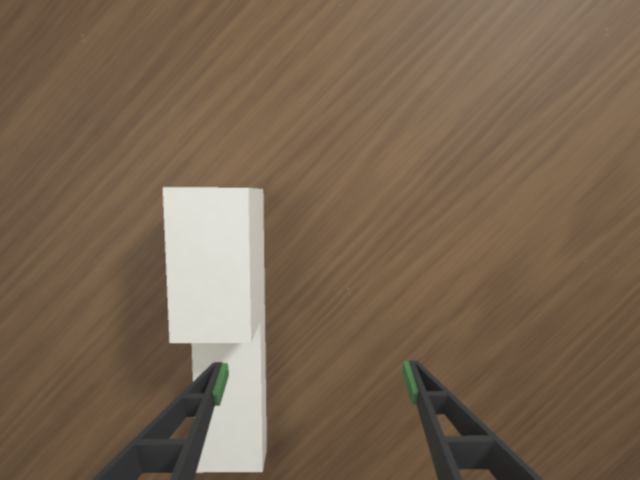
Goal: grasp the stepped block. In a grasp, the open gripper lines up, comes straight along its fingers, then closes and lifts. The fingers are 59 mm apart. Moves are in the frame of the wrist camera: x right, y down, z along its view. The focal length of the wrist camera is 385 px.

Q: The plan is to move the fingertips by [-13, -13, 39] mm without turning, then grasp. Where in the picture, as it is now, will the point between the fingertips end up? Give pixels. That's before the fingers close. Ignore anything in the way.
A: [287, 307]

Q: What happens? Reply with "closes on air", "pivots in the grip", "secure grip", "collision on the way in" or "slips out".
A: collision on the way in
